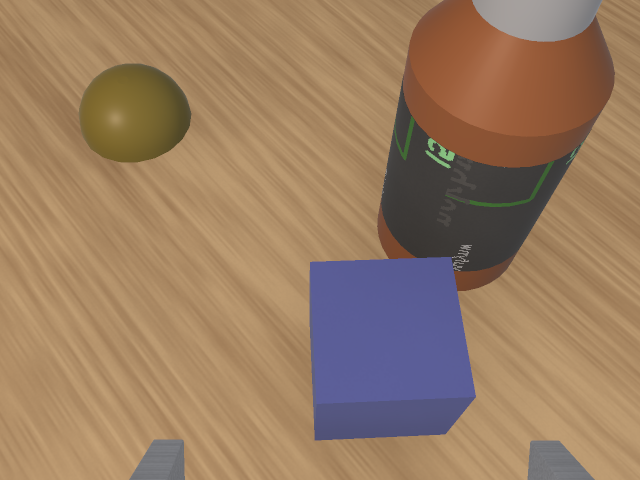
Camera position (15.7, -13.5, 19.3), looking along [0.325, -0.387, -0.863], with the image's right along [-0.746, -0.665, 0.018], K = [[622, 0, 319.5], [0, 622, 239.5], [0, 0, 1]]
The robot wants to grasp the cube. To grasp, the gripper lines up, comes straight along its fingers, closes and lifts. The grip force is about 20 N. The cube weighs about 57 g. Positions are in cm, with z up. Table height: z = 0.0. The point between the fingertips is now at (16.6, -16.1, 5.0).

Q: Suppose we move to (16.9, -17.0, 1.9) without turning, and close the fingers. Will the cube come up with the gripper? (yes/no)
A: no

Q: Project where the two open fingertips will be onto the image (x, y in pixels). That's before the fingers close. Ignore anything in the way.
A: (221, 459) and (499, 460)

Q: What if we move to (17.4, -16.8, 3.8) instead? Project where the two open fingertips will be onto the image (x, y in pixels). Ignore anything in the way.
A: (193, 431) and (500, 432)

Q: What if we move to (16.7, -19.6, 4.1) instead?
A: (294, 367) and (589, 368)

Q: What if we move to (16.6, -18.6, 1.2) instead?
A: (274, 426) and (534, 427)
